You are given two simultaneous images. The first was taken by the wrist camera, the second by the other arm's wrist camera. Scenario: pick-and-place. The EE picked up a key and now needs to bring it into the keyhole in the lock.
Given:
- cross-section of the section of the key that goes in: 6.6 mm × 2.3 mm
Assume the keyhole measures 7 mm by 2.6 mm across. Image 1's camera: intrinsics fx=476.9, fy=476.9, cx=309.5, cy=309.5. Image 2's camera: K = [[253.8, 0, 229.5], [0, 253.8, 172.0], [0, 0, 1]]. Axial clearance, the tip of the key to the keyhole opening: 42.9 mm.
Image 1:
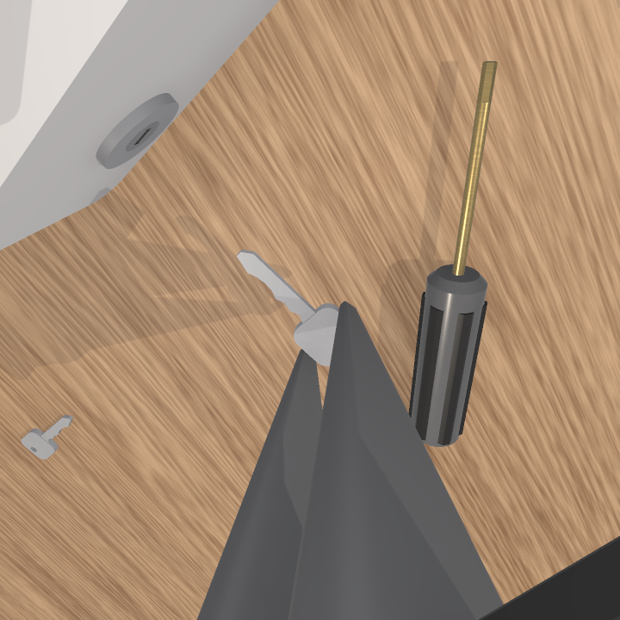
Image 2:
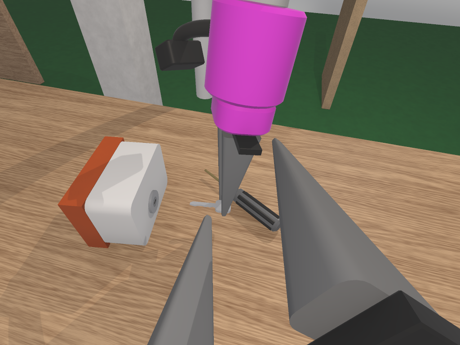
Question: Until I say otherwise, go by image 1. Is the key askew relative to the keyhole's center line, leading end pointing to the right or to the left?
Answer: left
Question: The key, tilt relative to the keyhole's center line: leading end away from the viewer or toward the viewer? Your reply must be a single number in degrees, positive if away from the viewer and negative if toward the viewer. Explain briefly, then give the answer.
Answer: Leading end at [239, 252]
30 mm back along its center line: [307, 316]
If it were straight, that would be at [302, 322]
The difference has a component of 1.0 px away from the viewer
At about 0.79 px/mm, that's 1.0 / 0.79 = 1.3 mm
Its back end leans asin(1.3 / 30) = 2° that way, so its leading end points toward the viewer
Answer: -2
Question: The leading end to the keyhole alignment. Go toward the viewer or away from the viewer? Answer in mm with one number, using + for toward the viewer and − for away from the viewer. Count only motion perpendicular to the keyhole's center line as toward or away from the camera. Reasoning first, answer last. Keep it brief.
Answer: Image 1: leading end at [239, 252], keyhole at [142, 136]
Image 2: leading end at [189, 203], keyhole at [155, 201]
Let g be the gap along the axis, d the offset away from image 1's camera, and s the offset to the right in image 1
s ≈ -1.8 mm
In image 1 it looks 41.6 mm out along the axis: 0.98 g + 0.21 d = 41.6
In image 2 it looks -0.7 mm across the axis (down is positive): 0.93 d - 0.37 s = -0.7
Solving: g = 42.8 mm, d = -1.5 mm
Answer: -1.5
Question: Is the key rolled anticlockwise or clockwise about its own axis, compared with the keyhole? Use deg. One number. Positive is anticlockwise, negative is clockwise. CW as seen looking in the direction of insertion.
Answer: -9
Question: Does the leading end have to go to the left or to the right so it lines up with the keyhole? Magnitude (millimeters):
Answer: 1.8 mm right
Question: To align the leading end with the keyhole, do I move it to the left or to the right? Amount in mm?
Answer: 1.8 mm right
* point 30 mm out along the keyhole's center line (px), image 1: [214, 216]
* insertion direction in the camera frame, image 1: [-0.64, -0.72, -0.25]
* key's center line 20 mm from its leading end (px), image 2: [206, 205]
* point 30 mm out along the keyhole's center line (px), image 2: [179, 203]
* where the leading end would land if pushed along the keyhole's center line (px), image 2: [154, 201]
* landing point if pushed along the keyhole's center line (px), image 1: [136, 139]
